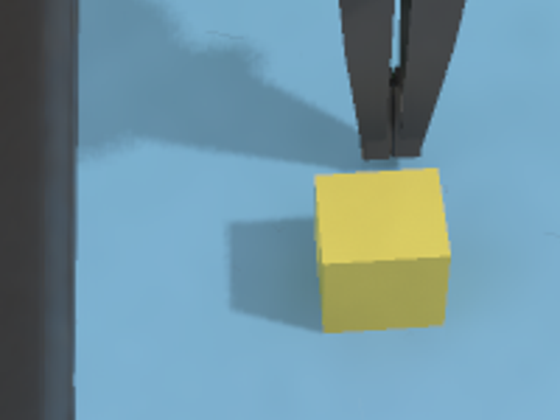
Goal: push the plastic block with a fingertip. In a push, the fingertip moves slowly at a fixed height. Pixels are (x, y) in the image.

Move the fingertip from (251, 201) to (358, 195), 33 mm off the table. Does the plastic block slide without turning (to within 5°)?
No.

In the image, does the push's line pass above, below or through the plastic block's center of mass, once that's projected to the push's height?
Above it

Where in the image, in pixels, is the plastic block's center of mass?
(380, 251)

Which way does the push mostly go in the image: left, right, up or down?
right
